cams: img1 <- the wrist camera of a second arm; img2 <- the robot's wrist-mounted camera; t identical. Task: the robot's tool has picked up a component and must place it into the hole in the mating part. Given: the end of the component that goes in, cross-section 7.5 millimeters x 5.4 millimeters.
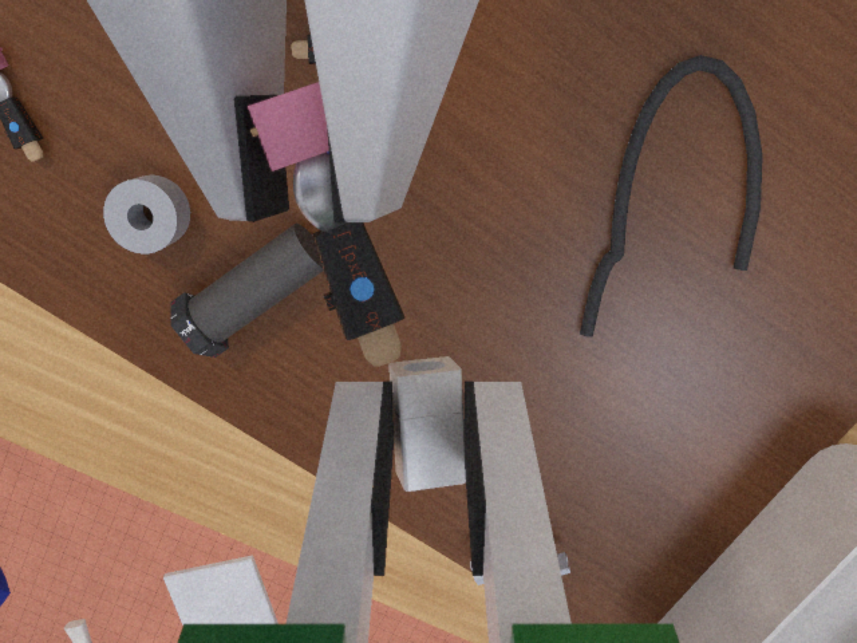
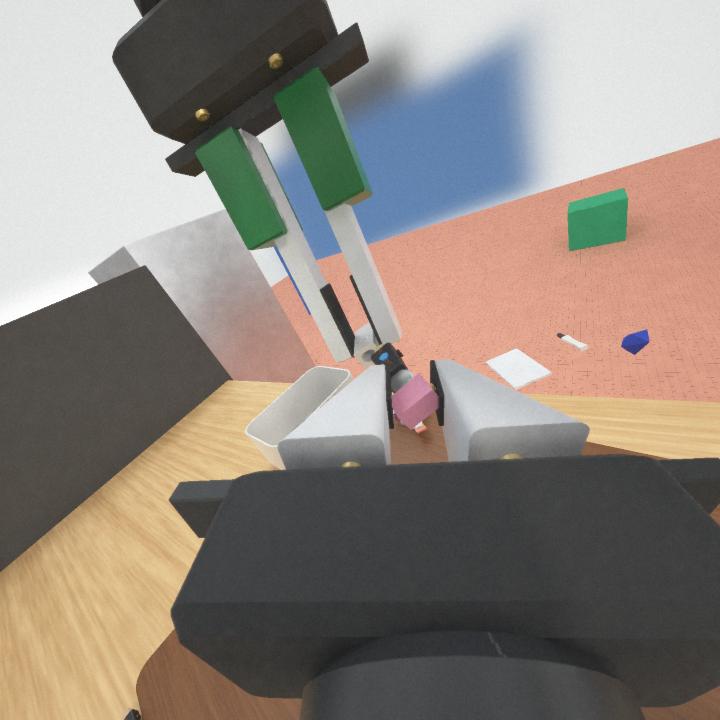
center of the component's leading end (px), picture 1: (386, 360)
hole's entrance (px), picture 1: (424, 366)
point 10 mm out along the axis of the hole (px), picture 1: (421, 317)
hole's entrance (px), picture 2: (369, 355)
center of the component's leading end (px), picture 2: (380, 349)
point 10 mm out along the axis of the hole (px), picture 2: (369, 367)
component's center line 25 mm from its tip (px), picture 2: (395, 372)
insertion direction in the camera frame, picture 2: [0.00, -0.58, 0.81]
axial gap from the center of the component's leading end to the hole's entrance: 2 mm
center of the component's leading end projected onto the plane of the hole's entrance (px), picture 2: (380, 346)
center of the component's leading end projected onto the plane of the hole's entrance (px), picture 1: (387, 372)
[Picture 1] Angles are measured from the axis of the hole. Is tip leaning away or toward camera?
away
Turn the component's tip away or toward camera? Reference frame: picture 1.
toward
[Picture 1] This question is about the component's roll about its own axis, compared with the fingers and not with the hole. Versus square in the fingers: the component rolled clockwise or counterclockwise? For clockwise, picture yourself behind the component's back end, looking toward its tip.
counterclockwise
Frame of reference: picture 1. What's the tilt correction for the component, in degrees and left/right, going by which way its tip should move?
16° left
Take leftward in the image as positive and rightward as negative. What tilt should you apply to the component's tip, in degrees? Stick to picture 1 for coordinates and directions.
16°
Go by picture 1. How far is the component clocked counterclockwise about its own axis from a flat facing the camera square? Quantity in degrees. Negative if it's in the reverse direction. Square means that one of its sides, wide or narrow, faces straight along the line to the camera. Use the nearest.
5
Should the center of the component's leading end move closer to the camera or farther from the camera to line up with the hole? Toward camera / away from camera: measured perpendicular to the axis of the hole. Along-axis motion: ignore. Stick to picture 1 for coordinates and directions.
farther
